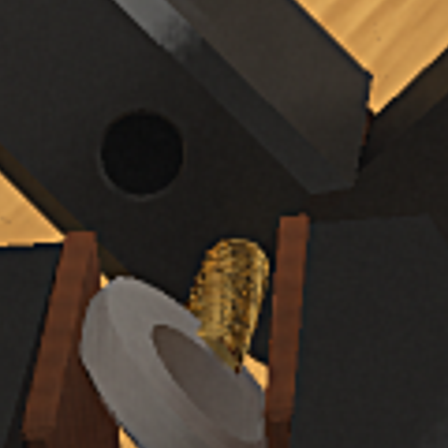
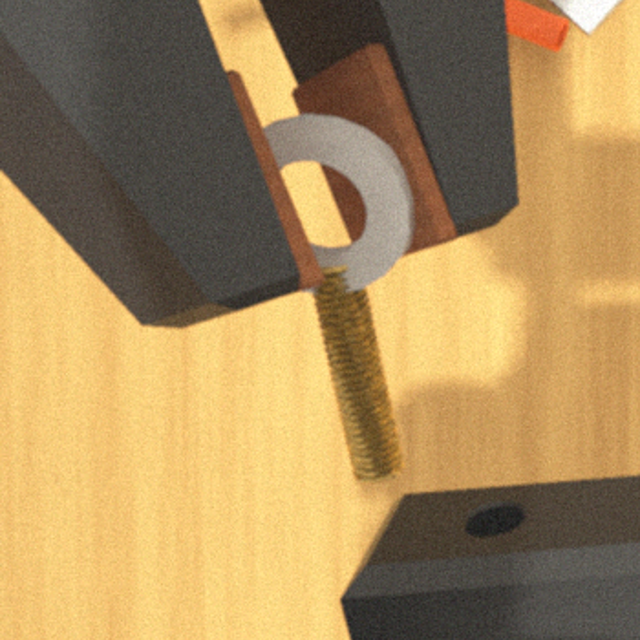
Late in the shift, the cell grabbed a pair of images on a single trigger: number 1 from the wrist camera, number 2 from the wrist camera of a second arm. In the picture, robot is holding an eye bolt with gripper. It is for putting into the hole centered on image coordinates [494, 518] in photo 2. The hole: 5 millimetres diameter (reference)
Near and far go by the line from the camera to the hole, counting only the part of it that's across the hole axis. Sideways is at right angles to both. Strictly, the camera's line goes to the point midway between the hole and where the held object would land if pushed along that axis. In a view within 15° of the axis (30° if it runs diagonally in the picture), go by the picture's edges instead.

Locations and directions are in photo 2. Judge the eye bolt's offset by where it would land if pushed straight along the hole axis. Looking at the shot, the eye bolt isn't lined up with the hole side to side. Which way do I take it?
Right

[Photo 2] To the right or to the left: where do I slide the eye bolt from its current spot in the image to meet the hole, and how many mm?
To the right, 8.0 mm

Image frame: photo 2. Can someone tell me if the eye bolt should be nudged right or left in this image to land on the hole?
It should be nudged right.
